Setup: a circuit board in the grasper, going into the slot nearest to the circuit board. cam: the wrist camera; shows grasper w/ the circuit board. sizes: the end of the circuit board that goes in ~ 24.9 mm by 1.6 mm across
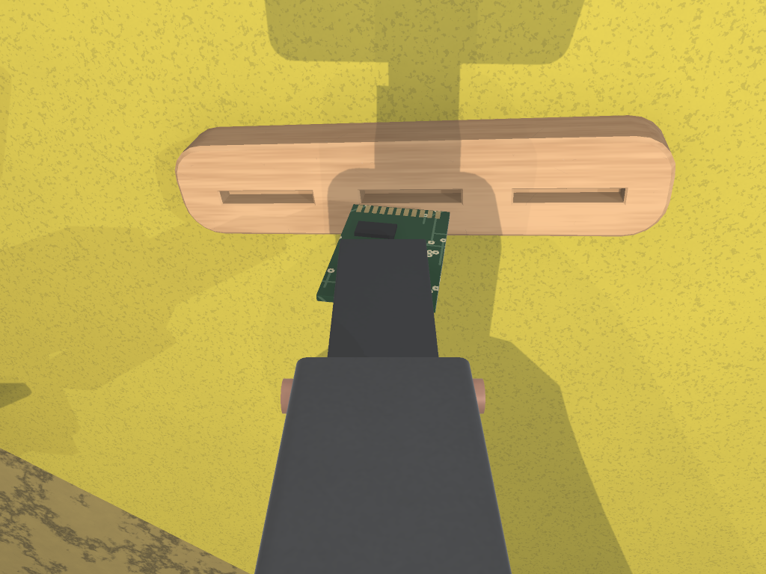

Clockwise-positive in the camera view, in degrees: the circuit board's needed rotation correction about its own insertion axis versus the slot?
-6°
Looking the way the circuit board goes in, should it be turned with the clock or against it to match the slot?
Against it
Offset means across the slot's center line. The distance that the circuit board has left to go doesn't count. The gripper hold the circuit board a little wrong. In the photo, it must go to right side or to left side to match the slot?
Right side
